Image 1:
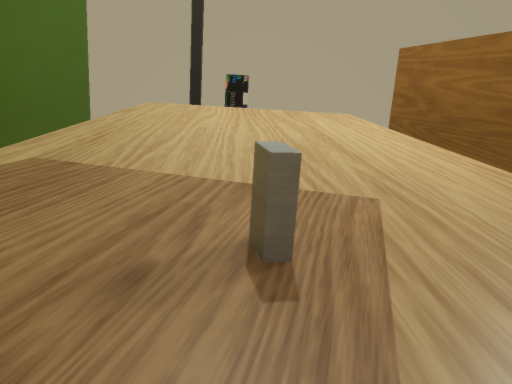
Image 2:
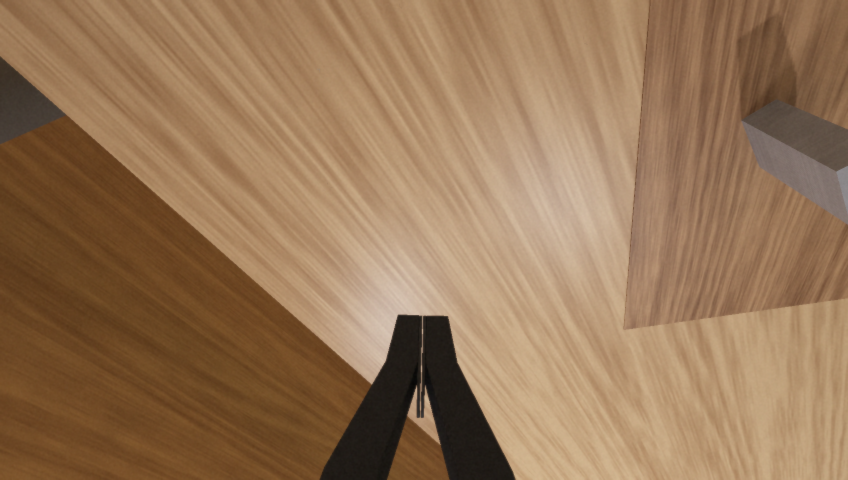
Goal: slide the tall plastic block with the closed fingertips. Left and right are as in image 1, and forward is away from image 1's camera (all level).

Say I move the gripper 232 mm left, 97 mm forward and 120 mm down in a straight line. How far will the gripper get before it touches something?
About 198 mm
